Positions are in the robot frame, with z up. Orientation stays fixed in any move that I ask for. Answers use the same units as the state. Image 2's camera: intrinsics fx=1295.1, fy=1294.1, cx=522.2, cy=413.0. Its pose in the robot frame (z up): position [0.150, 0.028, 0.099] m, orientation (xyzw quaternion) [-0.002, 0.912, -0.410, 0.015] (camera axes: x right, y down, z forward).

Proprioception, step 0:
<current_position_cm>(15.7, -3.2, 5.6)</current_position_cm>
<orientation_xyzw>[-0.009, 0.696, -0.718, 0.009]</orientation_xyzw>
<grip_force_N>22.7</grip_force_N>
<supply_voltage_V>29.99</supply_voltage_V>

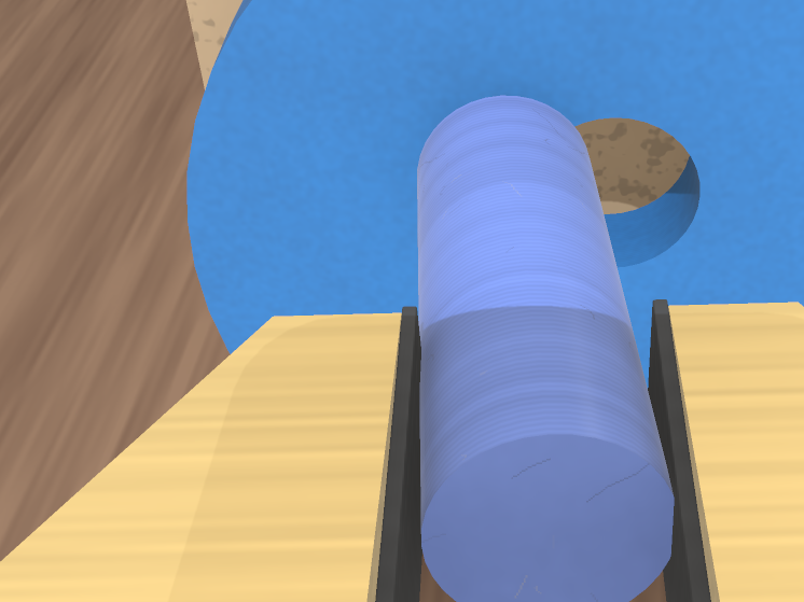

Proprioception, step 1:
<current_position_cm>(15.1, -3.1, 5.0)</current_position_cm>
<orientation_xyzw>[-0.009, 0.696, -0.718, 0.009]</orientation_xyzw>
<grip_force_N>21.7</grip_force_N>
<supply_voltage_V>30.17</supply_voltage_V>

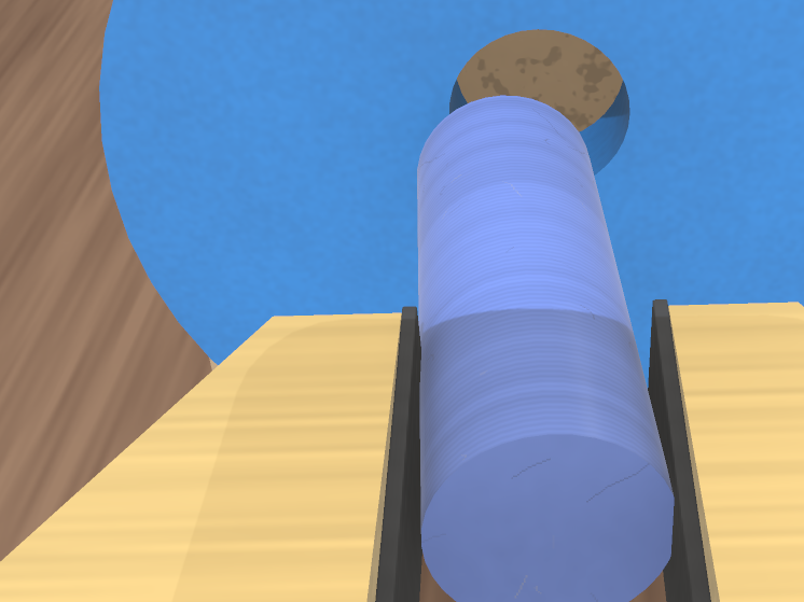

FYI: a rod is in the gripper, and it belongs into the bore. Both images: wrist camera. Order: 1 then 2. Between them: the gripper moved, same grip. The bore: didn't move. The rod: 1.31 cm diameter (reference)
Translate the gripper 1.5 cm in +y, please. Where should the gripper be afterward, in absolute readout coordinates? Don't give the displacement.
(15.1, -1.6, 5.0)
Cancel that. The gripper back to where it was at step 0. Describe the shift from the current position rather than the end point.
(0.6, -0.1, 0.6)
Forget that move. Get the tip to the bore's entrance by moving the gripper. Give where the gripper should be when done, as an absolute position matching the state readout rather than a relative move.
(14.8, -3.4, 5.3)
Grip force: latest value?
21.7 N
